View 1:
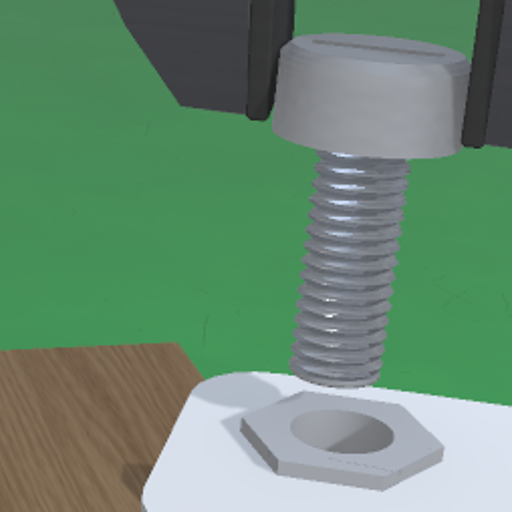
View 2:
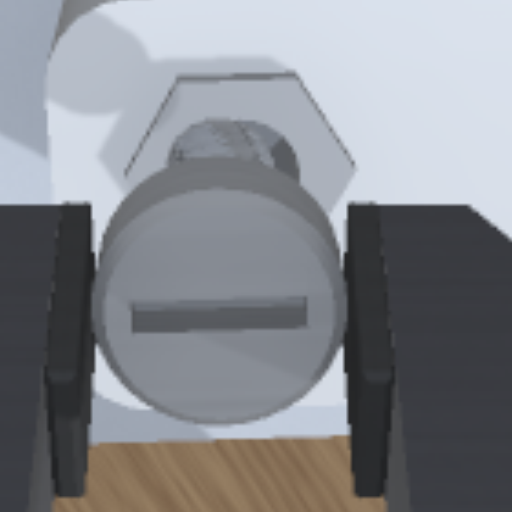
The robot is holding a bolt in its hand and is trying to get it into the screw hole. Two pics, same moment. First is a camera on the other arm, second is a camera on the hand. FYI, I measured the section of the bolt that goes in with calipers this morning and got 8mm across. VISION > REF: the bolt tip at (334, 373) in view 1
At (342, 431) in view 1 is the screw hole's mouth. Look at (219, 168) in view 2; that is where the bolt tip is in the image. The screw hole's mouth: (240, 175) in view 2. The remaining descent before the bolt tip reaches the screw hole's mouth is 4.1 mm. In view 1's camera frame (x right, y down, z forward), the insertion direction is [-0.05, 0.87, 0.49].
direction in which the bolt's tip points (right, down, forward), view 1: [-0.07, 0.90, 0.43]
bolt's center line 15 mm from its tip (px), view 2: (219, 242)
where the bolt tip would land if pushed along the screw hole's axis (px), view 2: (219, 147)
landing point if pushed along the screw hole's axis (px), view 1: (328, 418)

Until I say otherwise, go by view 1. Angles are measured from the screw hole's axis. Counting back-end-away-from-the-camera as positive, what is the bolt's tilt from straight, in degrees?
4 degrees

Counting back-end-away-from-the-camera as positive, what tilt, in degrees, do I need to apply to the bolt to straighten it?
-4 degrees

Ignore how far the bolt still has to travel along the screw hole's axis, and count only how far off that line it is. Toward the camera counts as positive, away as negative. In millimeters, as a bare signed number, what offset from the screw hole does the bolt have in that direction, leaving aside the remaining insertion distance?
-2

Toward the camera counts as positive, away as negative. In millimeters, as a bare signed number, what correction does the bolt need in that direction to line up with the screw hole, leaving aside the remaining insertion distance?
2

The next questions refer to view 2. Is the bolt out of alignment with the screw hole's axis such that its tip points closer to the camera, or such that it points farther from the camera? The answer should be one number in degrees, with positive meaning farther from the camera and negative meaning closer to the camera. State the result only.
4

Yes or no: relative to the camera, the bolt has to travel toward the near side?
No

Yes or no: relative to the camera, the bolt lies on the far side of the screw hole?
No
